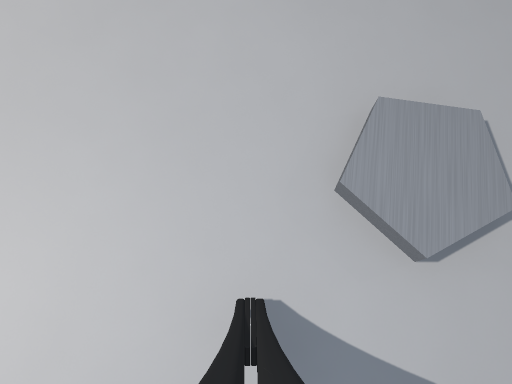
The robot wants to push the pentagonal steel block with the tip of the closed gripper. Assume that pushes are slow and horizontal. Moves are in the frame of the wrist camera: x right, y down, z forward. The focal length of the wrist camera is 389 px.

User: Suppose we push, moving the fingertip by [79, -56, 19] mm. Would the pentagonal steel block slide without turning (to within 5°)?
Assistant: Yes.

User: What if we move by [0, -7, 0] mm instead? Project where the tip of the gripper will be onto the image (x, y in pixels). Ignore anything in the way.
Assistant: [250, 289]
